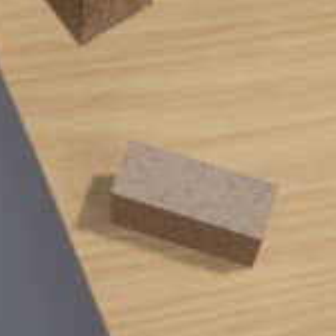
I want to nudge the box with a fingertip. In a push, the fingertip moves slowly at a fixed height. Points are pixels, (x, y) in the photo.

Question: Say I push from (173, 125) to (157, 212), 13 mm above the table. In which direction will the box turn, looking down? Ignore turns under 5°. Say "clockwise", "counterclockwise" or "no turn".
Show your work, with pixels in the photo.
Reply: In the photo, it goes mostly down.
The center of mass is at (192, 204). Projected to the push's height, it's at (191, 210).
The push's line passes left of the center of mass.
Pushing down, left of the center of mass, turns it counterclockwise.
Answer: counterclockwise
